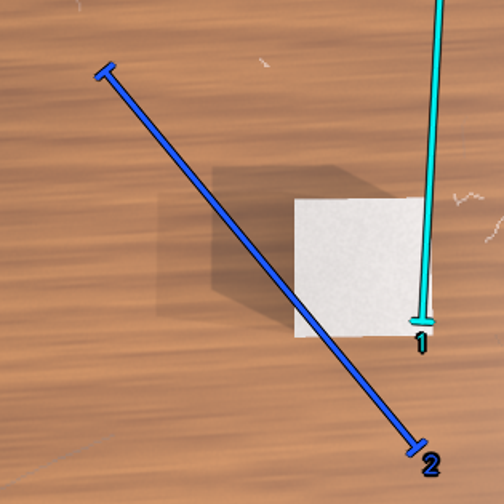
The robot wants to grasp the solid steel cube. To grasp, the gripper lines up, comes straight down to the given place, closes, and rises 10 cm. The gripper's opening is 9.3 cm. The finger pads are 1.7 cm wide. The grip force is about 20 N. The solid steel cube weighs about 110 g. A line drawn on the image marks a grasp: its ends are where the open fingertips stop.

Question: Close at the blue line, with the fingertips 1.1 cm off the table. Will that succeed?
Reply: No
